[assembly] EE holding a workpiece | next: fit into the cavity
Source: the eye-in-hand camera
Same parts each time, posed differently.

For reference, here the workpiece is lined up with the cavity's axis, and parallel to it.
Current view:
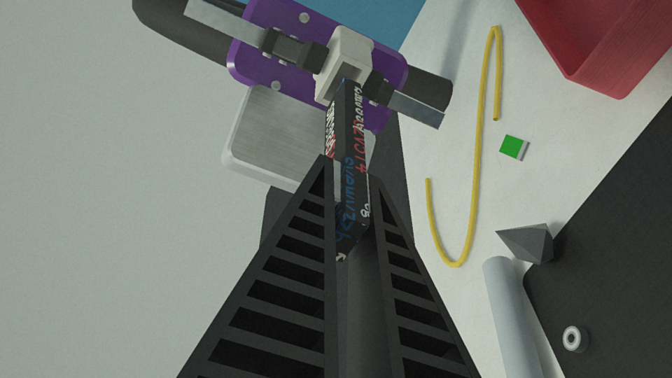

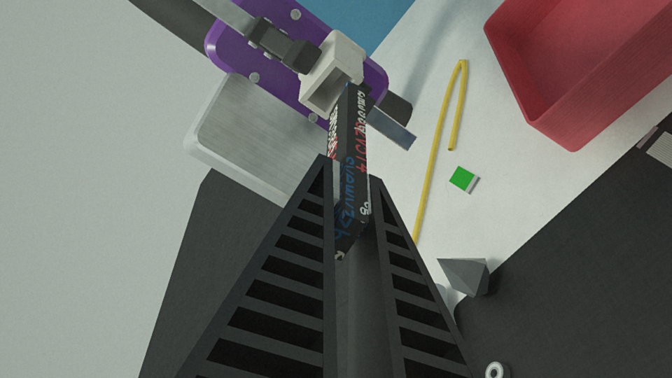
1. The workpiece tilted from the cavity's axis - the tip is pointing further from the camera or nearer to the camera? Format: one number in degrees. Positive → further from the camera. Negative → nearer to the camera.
+1

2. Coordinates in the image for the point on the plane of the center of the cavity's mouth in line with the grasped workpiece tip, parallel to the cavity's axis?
(346, 97)

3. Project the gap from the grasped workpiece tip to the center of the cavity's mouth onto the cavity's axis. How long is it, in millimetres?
3 mm

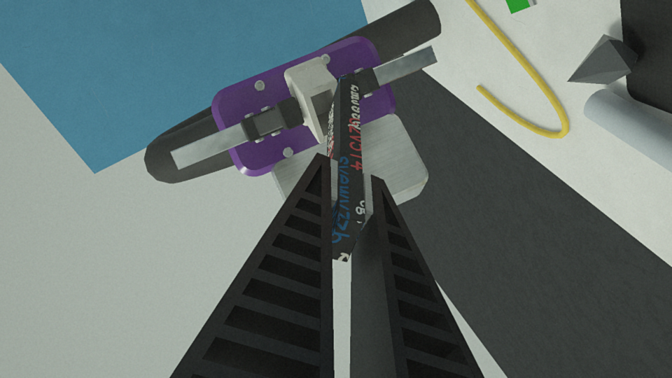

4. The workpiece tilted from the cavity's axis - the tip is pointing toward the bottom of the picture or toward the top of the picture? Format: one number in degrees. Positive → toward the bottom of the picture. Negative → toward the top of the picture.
-6

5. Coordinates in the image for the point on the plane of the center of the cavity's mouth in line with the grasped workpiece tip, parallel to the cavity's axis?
(340, 94)

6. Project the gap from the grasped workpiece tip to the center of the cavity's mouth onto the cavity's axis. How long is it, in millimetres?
2 mm

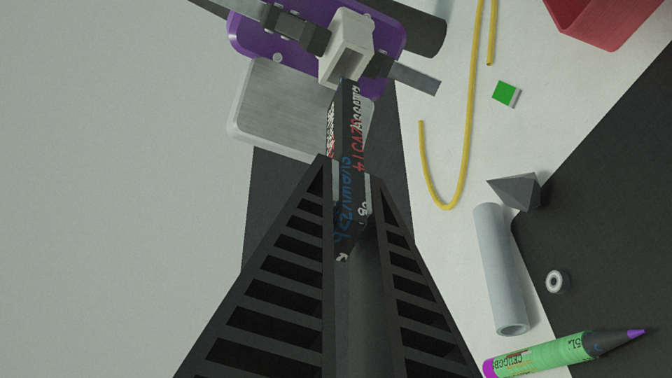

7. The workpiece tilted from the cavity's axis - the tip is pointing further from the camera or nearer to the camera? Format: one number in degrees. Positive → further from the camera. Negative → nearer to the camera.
+8

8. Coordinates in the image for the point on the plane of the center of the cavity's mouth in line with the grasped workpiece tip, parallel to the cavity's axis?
(341, 64)

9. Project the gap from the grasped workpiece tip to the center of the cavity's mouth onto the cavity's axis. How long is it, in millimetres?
21 mm

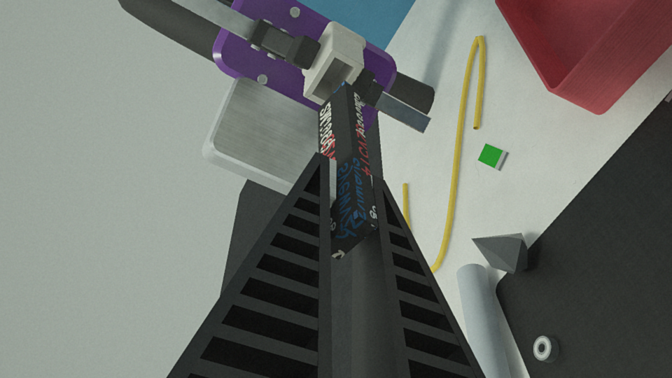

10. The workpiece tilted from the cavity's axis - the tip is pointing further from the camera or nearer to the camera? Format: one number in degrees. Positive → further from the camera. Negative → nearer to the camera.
+1

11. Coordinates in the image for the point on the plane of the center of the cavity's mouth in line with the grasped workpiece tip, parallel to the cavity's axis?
(337, 90)

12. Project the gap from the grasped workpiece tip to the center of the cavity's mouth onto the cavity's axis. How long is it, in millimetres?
7 mm
